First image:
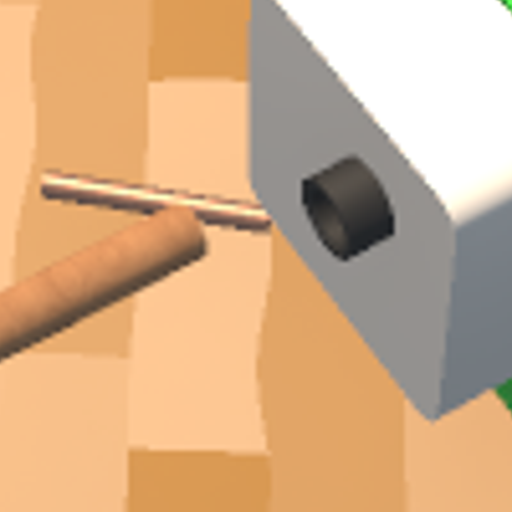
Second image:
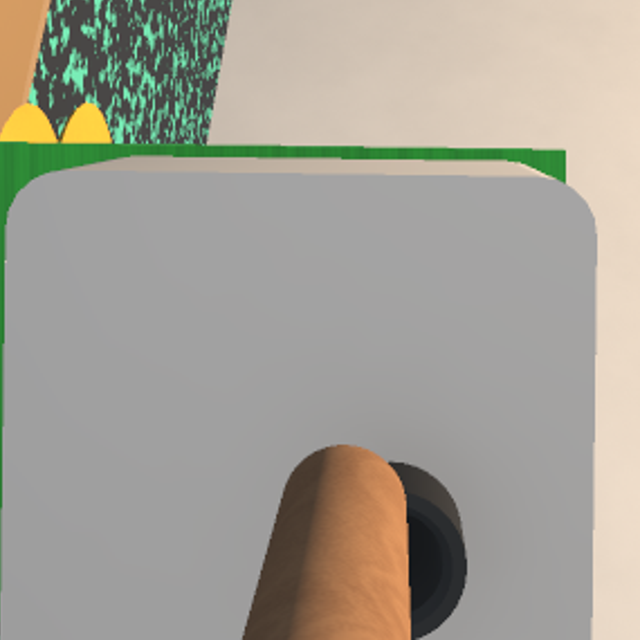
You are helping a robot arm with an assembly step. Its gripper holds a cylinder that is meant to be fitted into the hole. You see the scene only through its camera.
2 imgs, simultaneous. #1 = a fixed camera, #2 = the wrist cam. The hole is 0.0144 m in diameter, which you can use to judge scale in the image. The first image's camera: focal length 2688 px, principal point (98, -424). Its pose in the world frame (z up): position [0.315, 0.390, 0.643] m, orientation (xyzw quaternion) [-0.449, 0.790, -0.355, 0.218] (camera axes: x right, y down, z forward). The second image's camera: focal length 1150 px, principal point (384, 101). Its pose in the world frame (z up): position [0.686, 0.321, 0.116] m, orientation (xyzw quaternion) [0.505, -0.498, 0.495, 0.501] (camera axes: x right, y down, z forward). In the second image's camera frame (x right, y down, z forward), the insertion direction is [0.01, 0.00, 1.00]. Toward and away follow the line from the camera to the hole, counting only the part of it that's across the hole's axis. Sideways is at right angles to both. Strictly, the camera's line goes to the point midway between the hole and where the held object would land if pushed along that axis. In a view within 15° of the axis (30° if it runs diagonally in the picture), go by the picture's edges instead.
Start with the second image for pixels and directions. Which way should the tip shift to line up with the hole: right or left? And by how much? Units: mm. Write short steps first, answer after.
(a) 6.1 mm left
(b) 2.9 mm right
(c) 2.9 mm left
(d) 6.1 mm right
Tip at (343, 507), hole at (390, 567)
Gap along the axis ≈ 26.1 mm
Pushed straight in, it lands at (351, 439)
Its miss has a component of 45.2 px left
Scale that way ≈ 7.35 px/mm
Offset = 45.2 / 7.35 = 6.1 mm
Final answer: d

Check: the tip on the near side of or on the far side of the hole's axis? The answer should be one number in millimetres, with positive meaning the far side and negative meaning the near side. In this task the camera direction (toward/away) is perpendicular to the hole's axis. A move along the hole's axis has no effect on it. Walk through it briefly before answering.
The second image: tip at (343, 507), hole at (390, 567)
The first image: tip at (192, 229), hole at (325, 219)
Let g be the gap along the axis, d the offset away from the second image's camera, and s the offset to the right in the second image
s ≈ -6.2 mm
In the second image it looks -6.3 mm out along the axis: 0.37 g + 0.93 d + 0.05 s = -6.3
In the first image it looks 29.2 mm out along the axis: 0.94 g - 0.16 d - 0.31 s = 29.2
Solving: g = 26.2 mm, d = -16.8 mm
Final answer: -16.8
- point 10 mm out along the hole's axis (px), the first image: (289, 237)
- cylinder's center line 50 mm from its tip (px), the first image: (6, 323)
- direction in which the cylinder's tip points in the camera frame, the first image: [0.86, -0.34, 0.37]
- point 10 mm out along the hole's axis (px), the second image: (390, 599)
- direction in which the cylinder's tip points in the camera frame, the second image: [0.01, 0.00, 1.00]
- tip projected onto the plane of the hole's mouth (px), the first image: (284, 181)
